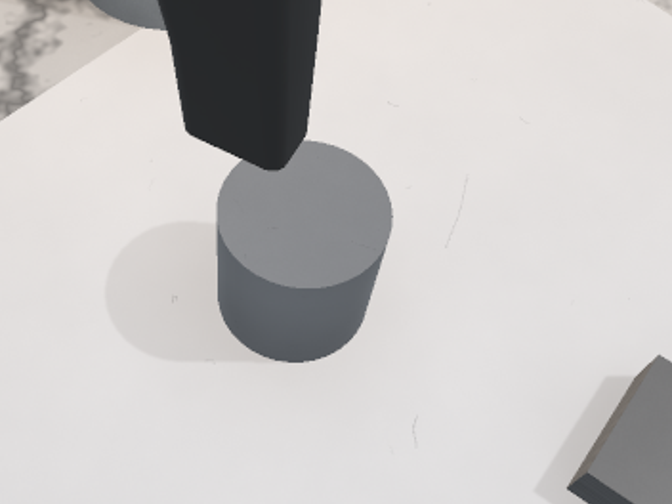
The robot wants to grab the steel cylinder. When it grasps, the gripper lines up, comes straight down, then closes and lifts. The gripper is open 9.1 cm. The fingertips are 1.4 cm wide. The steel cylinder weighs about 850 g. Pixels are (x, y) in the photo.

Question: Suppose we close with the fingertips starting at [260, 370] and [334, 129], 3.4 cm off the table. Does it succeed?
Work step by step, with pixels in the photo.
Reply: Way in: clear.
The fingers overlap it by 1.8 cm from their tips.
Width at the pads: 5.1 cm
Once gripped, the pads press on it head-on.
Weight: about 850 g
Center of mass: [297, 255], 0.0 cm horizontally from the middle of where it's gripped
The pads can hold that.
Answer: Yes
